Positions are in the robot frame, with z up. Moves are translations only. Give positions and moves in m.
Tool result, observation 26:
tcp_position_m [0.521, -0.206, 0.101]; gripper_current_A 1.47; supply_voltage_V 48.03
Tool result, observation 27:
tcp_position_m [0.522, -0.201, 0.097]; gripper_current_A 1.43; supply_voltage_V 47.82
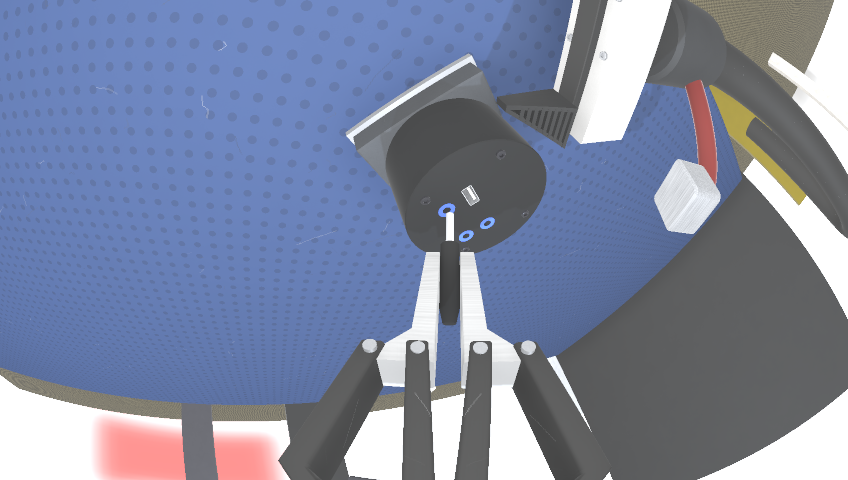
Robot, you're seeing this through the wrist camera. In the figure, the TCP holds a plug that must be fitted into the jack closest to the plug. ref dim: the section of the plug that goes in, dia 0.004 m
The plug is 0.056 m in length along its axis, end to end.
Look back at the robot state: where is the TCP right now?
[0.522, -0.201, 0.097]

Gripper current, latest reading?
1.43 A

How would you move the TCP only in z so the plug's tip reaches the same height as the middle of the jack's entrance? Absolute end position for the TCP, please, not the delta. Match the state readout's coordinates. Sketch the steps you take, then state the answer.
Now at [0.522, -0.201, 0.097]
Move by [0.000, 0.000, -0.002]
x: 0.522 + 0.000 = 0.522
y: -0.201 + 0.000 = -0.201
z: 0.097 - 0.002 = 0.095
So: [0.522, -0.201, 0.095]

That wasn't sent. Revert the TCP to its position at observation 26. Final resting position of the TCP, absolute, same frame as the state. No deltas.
[0.521, -0.206, 0.101]
